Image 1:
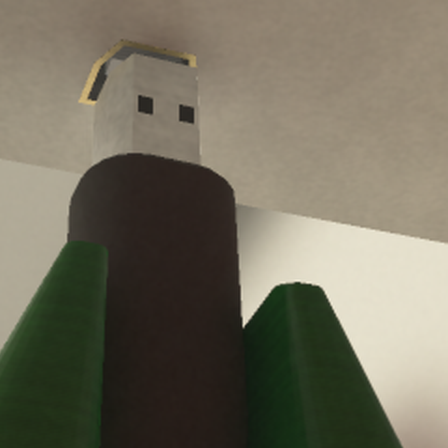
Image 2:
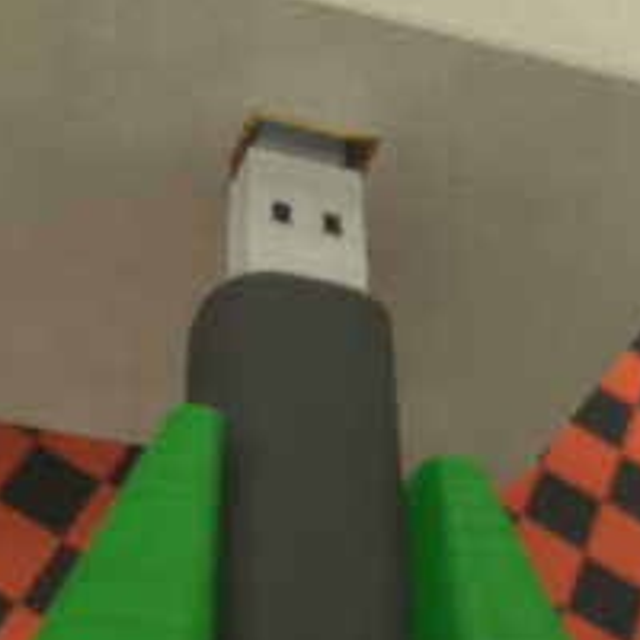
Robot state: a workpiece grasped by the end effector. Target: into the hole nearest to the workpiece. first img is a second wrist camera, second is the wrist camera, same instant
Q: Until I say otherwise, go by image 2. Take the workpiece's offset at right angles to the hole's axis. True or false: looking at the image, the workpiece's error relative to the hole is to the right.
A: False
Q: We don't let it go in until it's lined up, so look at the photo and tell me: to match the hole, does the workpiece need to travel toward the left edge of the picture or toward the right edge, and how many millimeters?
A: Toward the right edge, 0.7 mm
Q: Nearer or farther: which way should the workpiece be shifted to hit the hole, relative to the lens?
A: Nearer
